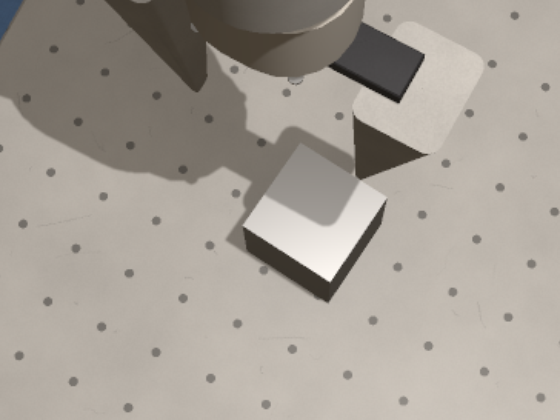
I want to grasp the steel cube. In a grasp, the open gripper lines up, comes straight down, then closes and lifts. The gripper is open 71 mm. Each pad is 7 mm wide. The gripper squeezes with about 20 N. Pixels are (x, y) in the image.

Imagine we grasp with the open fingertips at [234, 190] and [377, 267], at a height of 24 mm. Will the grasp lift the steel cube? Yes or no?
Yes
